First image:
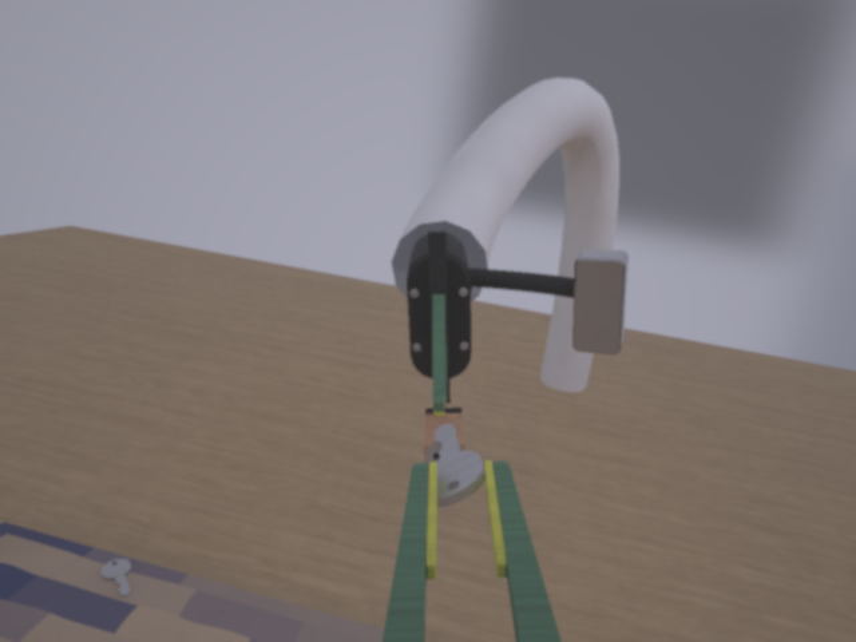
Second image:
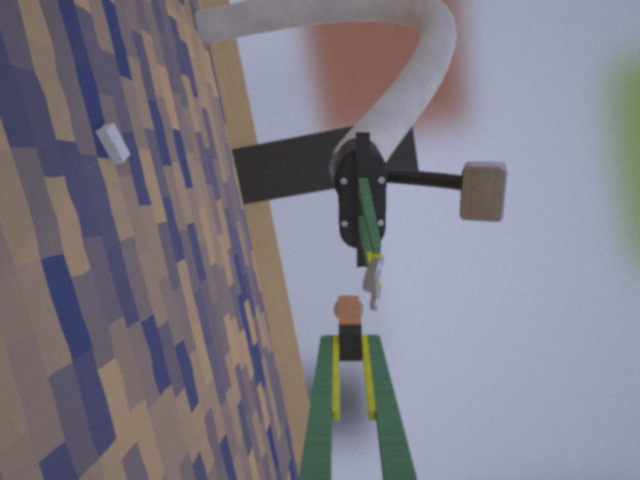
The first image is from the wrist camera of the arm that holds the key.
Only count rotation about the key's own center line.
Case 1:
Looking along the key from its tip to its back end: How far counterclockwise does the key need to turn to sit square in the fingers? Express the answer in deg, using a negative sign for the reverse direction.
23
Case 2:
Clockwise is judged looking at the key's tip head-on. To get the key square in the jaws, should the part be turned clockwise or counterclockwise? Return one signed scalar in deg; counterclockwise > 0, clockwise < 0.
23
